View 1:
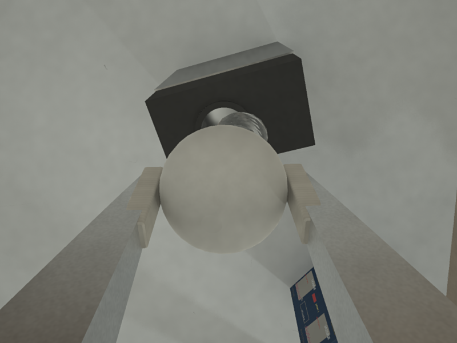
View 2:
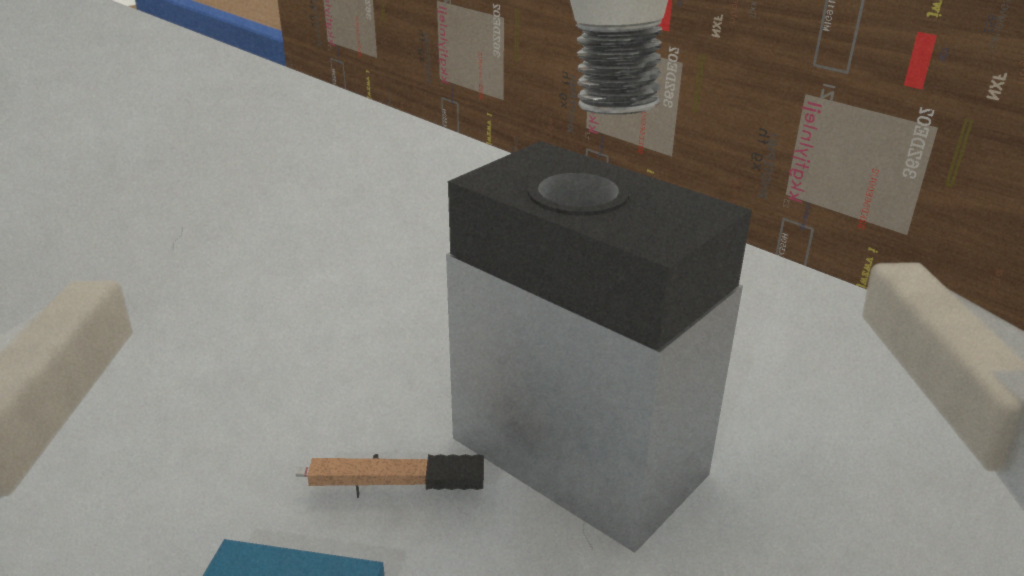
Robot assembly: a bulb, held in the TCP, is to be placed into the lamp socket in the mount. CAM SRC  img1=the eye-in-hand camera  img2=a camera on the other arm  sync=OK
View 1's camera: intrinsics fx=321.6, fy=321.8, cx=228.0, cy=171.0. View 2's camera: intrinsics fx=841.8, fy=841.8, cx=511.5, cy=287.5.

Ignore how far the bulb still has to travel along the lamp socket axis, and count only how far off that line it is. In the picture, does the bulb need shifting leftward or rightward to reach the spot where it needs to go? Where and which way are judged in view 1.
It needs shifting leftward.

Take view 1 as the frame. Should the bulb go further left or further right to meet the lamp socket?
left

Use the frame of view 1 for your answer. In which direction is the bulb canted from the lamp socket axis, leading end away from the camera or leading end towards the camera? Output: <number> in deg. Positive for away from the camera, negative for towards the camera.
0

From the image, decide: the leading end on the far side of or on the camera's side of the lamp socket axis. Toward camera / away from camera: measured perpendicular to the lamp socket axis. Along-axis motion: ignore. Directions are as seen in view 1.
camera's side

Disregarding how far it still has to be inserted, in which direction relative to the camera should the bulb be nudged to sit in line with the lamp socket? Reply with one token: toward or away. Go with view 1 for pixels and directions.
away

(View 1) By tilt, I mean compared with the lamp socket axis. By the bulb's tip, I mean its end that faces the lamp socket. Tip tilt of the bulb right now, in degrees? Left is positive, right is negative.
-7°

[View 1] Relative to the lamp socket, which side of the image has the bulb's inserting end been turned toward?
Right
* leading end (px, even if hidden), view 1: (241, 137)
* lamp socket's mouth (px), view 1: (224, 130)
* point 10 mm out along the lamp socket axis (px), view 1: (223, 136)
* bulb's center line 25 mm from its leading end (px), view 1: (234, 156)
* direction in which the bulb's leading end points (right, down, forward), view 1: [0.15, -0.42, 0.90]
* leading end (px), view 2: (619, 105)
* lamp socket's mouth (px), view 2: (578, 189)
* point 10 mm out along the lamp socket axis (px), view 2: (579, 161)
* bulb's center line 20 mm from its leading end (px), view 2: (619, 38)
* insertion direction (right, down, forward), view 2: [-0.01, 0.85, 0.52]
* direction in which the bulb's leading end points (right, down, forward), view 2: [0.05, 0.90, 0.43]
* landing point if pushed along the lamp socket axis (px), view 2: (612, 194)
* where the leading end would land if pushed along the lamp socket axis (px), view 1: (240, 119)

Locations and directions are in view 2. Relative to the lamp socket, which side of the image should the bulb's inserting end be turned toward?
Left

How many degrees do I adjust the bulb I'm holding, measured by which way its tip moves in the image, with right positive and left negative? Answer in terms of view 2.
-4°

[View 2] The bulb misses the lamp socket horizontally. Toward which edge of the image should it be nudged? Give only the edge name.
left
